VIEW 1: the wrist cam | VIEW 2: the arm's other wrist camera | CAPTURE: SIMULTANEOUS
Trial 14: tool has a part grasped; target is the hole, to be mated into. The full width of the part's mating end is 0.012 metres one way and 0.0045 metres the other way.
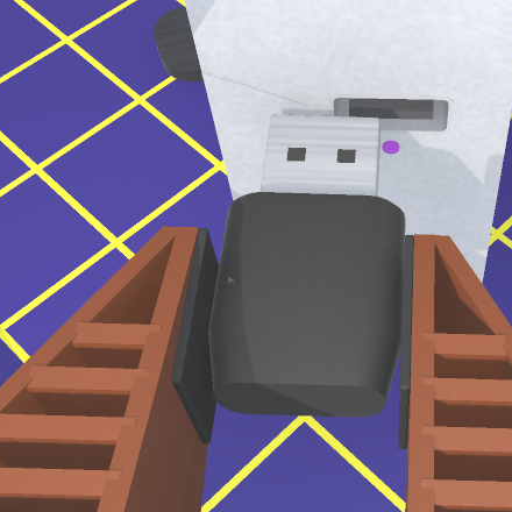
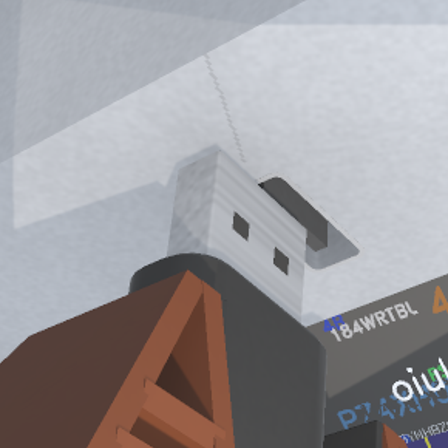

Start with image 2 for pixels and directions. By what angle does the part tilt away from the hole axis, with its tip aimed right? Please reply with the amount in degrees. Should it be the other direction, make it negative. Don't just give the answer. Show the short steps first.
Tip at (244, 199)
10 mm back along its center line: (235, 296)
If it were straight, that would be at (237, 296)
The difference has a component of 2.4 px left
At about 12.67 px/mm, that's 2.4 / 12.67 = 0.2 mm
Its rear end leans asin(0.2 / 10) = 1° that way, so its tip points right
Answer: 1
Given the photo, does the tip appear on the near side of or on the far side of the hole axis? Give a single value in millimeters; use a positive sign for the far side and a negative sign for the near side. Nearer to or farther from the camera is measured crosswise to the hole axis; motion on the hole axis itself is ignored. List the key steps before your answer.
Image 2: tip at (244, 199), hole at (298, 225)
Image 1: tip at (326, 127), hole at (391, 114)
Let g be the gap along the axis, d the offset away from image 2's camera, and s the offset to the right in image 2
s ≈ -4.7 mm
In image 2 it looks -1.9 mm out along the axis: 0.78 g + 0.62 d + 0.02 s = -1.9
In image 1 it looks -7.1 mm across the axis (right is positive): 0.78 d + 0.62 s = -7.1
Solving: g = 2.0 mm, d = -5.4 mm
Answer: -5.4
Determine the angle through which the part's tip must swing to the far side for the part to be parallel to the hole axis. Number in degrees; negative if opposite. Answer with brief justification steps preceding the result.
If it were straight, the part would be seen about 50° from end-on
It's seen about 50° from end-on
Its rear end leans 50 - 50 = 0°
Answer: 0
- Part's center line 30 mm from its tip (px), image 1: (302, 374)
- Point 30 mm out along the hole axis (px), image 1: (385, 354)
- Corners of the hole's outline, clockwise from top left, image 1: (332, 97), (449, 99), (446, 131), (335, 129)
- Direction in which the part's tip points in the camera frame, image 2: [0.02, -0.84, 0.54]
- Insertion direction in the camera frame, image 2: [0.00, -0.85, 0.53]
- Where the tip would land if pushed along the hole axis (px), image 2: (246, 181)
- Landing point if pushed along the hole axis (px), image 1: (327, 114)
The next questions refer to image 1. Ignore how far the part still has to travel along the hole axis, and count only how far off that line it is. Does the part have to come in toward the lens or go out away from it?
in
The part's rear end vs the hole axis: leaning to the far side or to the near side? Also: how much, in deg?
Far side, 1°
